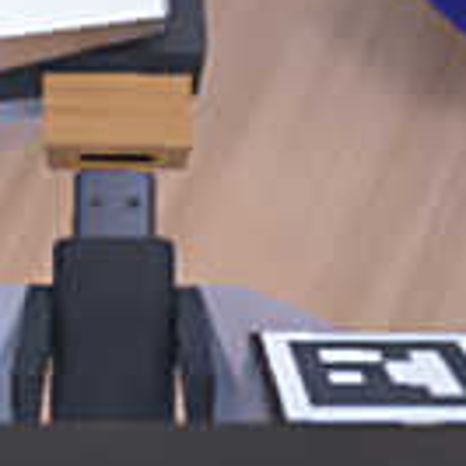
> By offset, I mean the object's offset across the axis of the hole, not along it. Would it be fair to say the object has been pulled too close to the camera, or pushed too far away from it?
pulled
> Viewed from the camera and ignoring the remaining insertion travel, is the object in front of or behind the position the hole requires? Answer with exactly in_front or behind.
in_front
